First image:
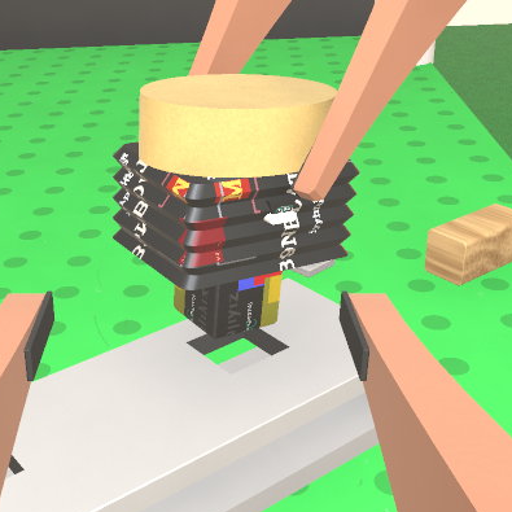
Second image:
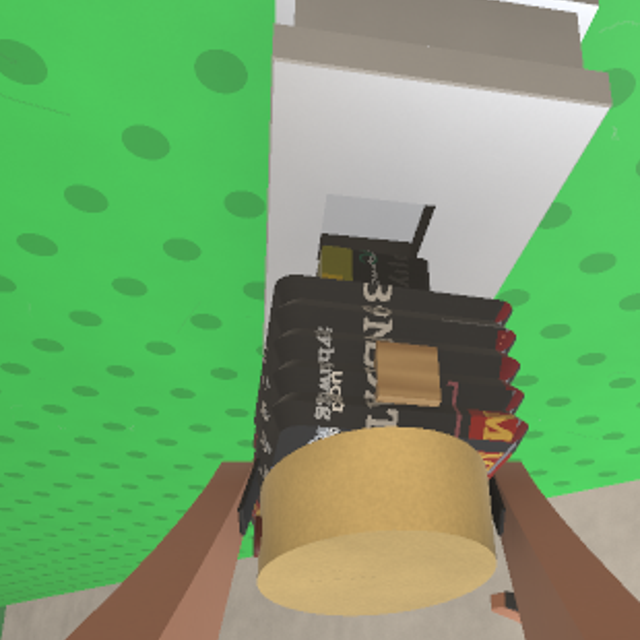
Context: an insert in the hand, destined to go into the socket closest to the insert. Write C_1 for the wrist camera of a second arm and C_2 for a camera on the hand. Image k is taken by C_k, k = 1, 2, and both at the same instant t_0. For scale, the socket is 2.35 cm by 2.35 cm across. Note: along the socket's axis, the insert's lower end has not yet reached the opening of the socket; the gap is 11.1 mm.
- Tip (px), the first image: (224, 316)
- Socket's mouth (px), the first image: (237, 344)
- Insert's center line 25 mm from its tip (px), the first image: (230, 241)
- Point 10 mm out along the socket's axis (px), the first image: (236, 317)
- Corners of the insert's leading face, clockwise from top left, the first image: (175, 309), (233, 296), (274, 323), (214, 339)
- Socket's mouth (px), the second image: (373, 234)
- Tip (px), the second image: (364, 285)
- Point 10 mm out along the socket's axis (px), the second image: (373, 272)
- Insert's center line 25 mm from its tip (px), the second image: (367, 379)
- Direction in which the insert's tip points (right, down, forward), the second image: [-0.03, -0.91, 0.41]
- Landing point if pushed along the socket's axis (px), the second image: (364, 243)
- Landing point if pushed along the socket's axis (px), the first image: (225, 346)

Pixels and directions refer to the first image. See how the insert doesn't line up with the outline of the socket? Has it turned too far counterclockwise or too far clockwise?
clockwise

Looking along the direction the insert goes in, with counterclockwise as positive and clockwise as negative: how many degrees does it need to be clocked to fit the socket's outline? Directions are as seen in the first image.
4°

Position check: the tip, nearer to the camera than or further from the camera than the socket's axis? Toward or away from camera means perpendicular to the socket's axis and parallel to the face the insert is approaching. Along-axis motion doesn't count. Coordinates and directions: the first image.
Nearer

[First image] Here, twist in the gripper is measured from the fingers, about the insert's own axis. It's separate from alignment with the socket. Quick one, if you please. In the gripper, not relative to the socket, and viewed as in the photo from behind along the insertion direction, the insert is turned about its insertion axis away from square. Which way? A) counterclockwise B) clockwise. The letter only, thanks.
B

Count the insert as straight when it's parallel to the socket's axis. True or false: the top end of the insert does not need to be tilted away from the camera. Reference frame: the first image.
True

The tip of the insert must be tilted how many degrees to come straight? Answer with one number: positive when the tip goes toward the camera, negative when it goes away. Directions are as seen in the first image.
-3°
